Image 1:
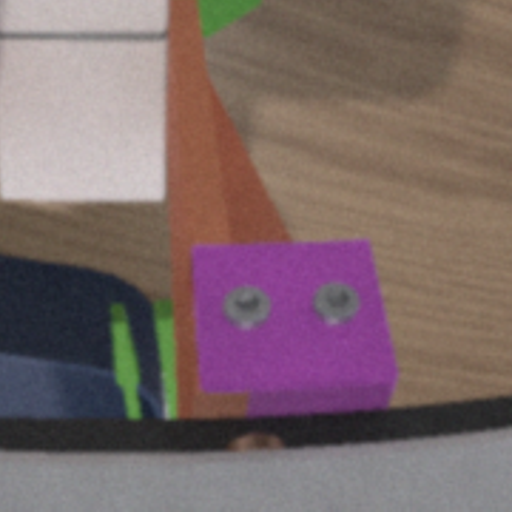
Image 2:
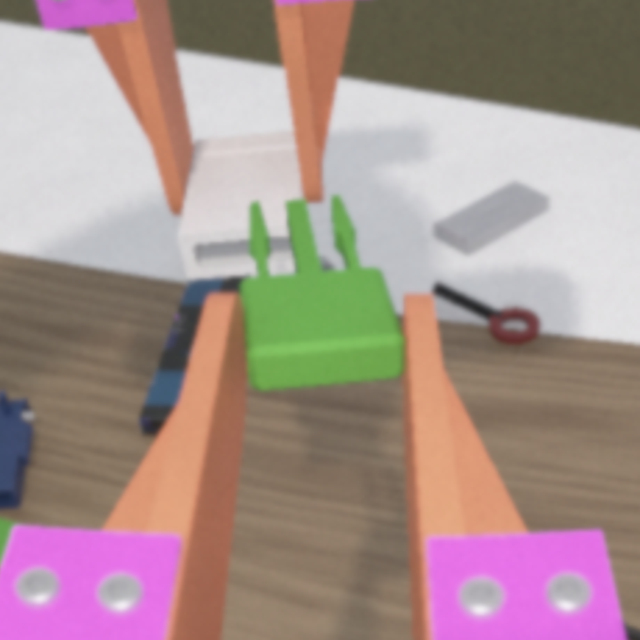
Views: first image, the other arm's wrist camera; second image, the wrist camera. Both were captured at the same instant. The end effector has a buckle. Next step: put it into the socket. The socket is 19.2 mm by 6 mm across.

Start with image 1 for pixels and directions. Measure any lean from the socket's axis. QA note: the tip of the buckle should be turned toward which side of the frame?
Right

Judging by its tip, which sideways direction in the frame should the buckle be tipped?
Right

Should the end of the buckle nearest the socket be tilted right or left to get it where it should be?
right

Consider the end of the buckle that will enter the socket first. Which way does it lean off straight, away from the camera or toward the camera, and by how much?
Away from the camera, 7°

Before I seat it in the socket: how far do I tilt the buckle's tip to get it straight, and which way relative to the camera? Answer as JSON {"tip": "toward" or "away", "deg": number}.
{"tip": "toward", "deg": 7}

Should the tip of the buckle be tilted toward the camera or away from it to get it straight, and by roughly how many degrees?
Toward the camera, 7°

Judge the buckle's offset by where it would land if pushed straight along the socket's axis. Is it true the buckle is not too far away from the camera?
Yes

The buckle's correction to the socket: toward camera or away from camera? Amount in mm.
Away from camera, 16.6 mm.

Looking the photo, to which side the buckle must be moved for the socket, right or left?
Left

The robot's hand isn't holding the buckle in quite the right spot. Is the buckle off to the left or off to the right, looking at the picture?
It's off to the right.

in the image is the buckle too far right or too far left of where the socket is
too far right
